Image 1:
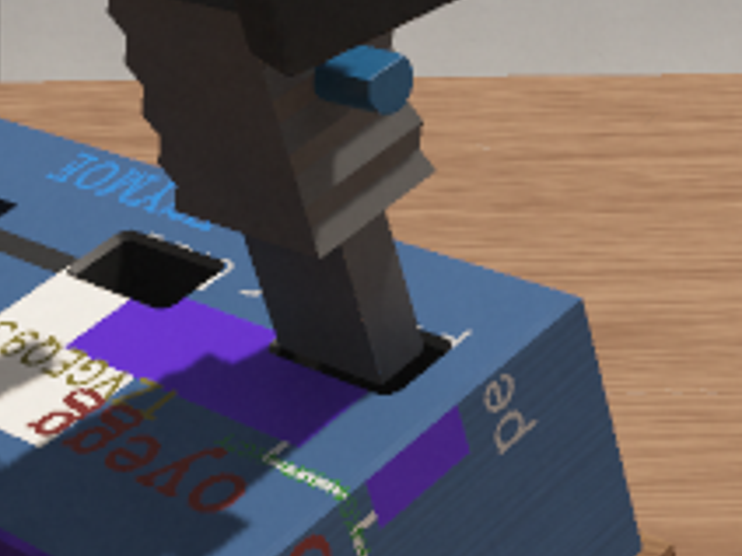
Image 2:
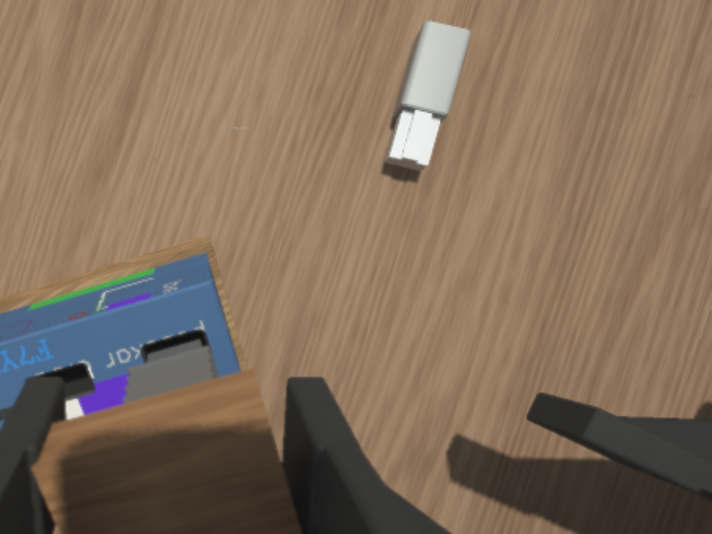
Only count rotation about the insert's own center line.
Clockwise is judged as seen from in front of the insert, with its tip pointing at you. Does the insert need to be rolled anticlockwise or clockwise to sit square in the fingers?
anticlockwise
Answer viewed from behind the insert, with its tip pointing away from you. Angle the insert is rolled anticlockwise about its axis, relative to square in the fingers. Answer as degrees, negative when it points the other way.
17
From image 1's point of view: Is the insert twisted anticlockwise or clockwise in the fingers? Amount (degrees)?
17° anticlockwise
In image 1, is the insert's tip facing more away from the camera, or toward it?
away
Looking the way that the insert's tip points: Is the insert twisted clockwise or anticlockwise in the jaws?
anticlockwise
